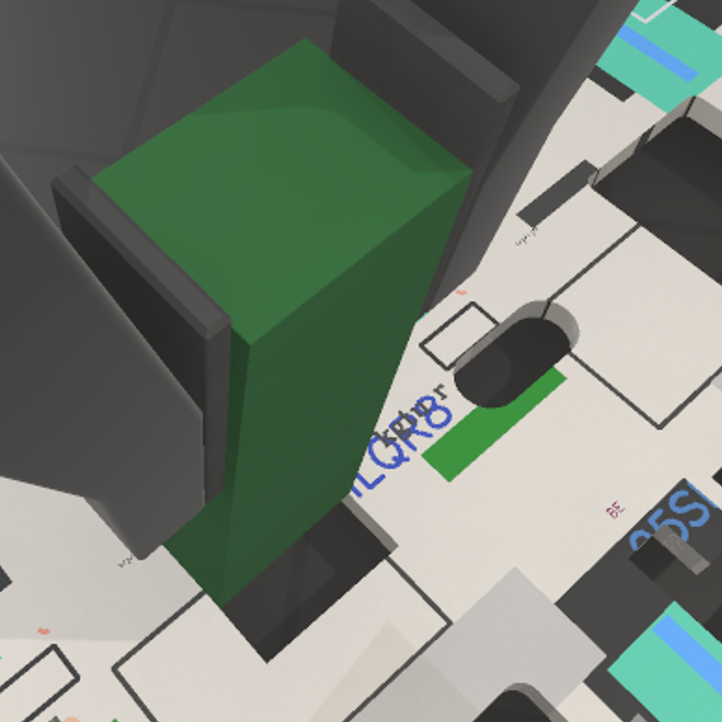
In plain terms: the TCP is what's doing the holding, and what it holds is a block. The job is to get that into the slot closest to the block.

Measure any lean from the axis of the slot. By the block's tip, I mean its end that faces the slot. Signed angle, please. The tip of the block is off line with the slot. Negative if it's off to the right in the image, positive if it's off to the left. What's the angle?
5°
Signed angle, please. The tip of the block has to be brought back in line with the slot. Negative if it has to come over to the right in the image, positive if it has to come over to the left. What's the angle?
-5°
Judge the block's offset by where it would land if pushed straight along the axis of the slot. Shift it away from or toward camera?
Toward
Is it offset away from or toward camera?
Away
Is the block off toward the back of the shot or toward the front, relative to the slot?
Toward the back
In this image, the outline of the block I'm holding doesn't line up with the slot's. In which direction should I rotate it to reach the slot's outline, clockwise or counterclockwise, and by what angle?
Clockwise, 2°.
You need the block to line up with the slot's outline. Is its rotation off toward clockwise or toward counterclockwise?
It's off toward counterclockwise.
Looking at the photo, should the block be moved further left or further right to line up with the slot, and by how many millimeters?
Further right, 7 mm
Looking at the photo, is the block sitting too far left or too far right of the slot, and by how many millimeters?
Too far left, 7 mm
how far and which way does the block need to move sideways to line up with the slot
7 mm right
